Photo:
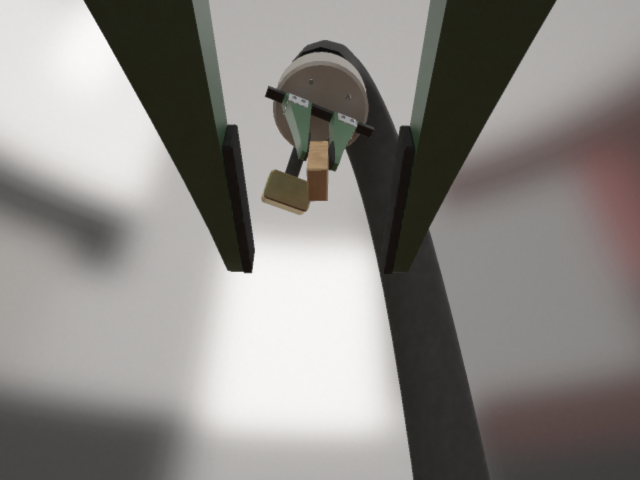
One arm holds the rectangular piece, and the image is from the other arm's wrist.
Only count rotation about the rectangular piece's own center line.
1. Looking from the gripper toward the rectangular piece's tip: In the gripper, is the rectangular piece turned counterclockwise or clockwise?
clockwise

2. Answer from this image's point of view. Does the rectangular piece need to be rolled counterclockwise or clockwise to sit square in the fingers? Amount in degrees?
clockwise, 23 degrees

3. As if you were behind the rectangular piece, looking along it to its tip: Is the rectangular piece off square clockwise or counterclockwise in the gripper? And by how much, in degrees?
clockwise, 23 degrees

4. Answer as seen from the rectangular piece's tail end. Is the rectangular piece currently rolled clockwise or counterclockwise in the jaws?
clockwise
